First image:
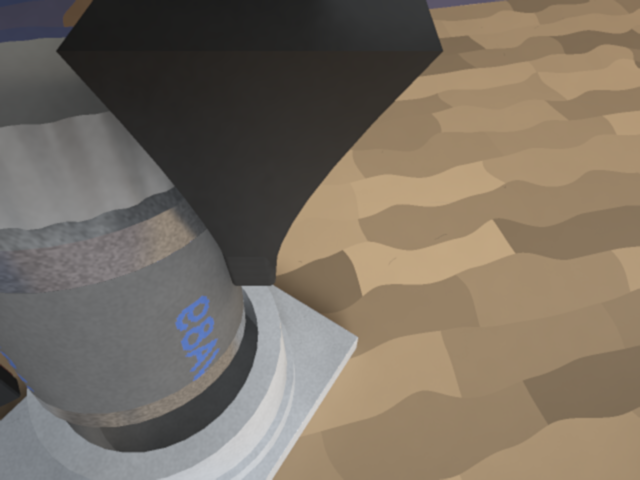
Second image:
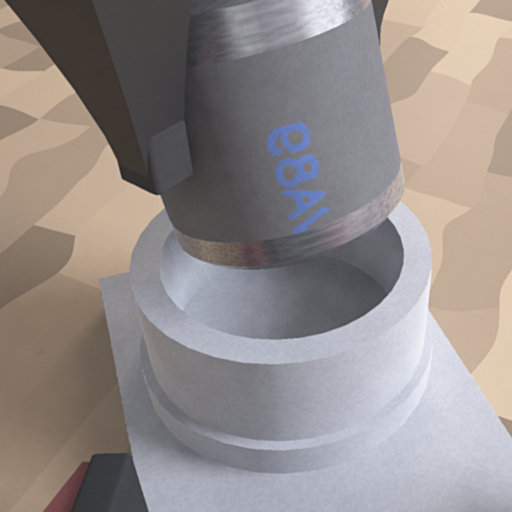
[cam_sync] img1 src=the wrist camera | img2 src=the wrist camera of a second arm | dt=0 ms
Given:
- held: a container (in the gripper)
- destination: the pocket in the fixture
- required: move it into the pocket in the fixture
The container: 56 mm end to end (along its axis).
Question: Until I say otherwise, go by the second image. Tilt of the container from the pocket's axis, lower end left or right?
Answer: right

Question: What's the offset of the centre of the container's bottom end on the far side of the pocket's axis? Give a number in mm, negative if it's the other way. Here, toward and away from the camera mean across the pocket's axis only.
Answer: -1

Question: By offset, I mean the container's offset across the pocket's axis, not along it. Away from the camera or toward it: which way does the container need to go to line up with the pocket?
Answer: away

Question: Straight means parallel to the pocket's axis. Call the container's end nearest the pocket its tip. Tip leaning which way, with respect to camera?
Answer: Toward the camera.
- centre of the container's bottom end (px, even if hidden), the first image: (146, 335)
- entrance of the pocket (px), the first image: (159, 342)
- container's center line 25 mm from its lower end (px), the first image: (112, 248)
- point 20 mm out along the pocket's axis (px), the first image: (128, 305)
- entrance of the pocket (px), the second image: (283, 250)
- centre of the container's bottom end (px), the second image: (293, 212)
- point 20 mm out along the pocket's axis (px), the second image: (277, 167)
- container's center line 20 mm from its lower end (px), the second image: (265, 113)
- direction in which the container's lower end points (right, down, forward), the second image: [0.18, 0.84, 0.52]
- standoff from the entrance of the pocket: 10 mm
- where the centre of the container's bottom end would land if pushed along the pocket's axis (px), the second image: (296, 252)
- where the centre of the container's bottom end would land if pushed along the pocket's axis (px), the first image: (160, 352)
